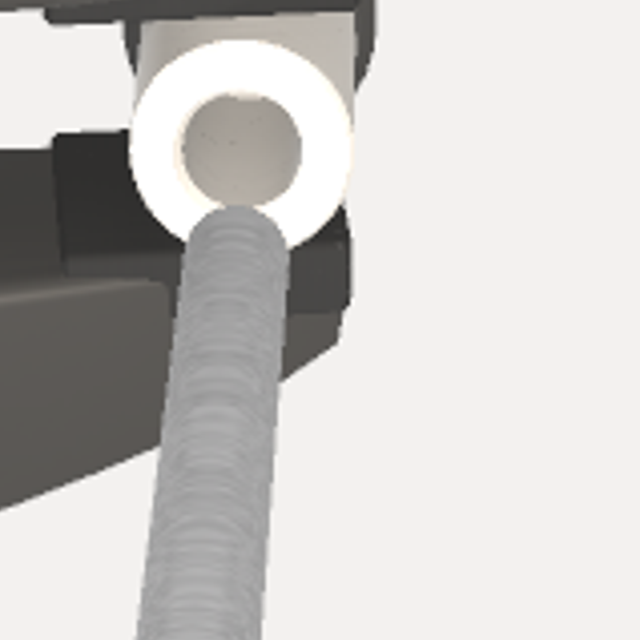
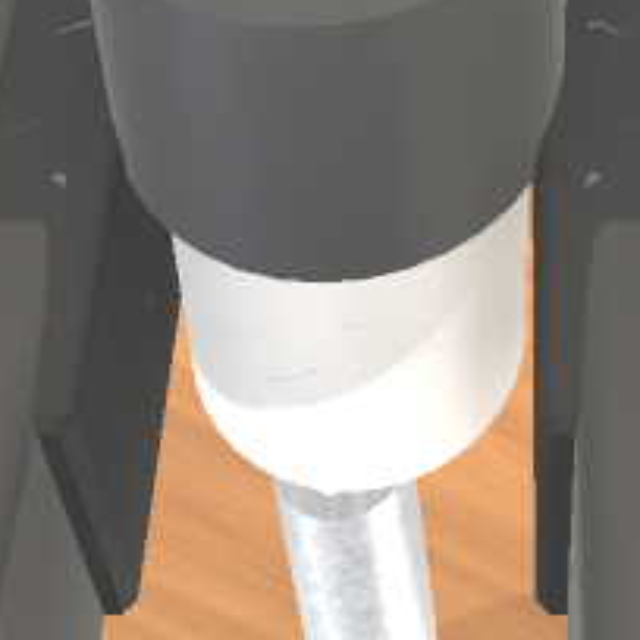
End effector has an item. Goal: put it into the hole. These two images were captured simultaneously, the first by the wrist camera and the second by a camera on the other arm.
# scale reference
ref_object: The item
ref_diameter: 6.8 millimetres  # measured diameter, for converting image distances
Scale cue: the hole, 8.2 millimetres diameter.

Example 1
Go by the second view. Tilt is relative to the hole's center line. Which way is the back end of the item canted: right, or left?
It's canted right.
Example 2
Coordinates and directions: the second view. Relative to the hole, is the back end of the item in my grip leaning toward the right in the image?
Yes
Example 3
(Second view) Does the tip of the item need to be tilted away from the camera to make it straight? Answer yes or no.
no
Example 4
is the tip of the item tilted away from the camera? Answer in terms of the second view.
yes
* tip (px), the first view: [236, 256]
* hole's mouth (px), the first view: [241, 156]
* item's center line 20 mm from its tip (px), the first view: [219, 428]
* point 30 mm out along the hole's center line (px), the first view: [227, 426]
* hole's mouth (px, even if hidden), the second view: [360, 332]
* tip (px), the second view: [340, 450]
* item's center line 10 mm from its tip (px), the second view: [359, 563]
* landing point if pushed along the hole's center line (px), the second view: [329, 333]
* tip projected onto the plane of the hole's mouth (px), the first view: [241, 176]
